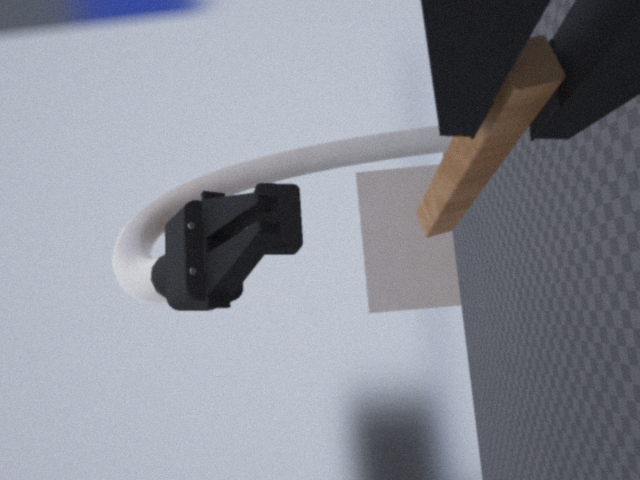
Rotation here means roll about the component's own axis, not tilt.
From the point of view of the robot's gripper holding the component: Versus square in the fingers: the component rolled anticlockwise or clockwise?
anticlockwise
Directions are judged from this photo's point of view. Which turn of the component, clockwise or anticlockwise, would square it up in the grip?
clockwise
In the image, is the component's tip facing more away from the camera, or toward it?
away
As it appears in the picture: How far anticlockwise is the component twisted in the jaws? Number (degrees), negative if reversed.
17.9
